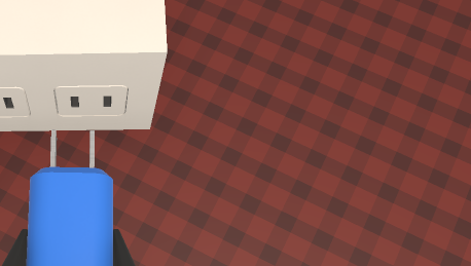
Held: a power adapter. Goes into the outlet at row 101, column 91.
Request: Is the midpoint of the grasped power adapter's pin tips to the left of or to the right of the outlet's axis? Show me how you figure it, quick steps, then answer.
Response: Tip at [73, 133], outlet at [91, 101]
Gap along the axis ≈ 25.2 mm
Pushed straight in, it lands at [73, 67]
Its miss has a component of 17.5 px to the left
Scale that way ≈ 2.71 px/mm
Offset = 17.5 / 2.71 = 6.5 mm
Final answer: left
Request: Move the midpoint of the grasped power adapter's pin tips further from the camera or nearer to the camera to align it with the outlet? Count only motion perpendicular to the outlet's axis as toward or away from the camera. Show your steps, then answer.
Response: Tip at [73, 133], outlet at [91, 101]
Gap along the axis ≈ 25.2 mm
Pushed straight in, it lands at [73, 67]
Its miss has a component of 34.1 px nearer to the camera
Scale that way ≈ 1.51 px/mm
Offset = 34.1 / 1.51 = 22.6 mm
Final answer: further
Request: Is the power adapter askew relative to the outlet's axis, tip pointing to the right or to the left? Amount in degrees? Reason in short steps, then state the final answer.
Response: Tip at [73, 133]
30 mm back along its center line: [71, 220]
If it were straight, that would be at [72, 219]
The difference has a component of 1.8 px to the left
At about 3.14 px/mm, that's 1.8 / 3.14 = 0.6 mm
Its rear end leans asin(0.6 / 30) = 1° that way, so its tip points to the right
Final answer: 1° right
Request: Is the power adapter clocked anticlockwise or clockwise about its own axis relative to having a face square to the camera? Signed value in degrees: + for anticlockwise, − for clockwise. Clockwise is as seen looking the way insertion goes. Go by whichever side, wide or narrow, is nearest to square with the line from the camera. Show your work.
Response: Across its tip, its midline runs from [51, 133] to [94, 133]
Square to the camera, that would run from [51, 132] to [94, 134]
So it's rolled about 1° anticlockwise
Final answer: +1
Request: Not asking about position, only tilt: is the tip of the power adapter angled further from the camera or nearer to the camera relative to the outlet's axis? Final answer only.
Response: nearer
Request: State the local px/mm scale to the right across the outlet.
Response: 2.6
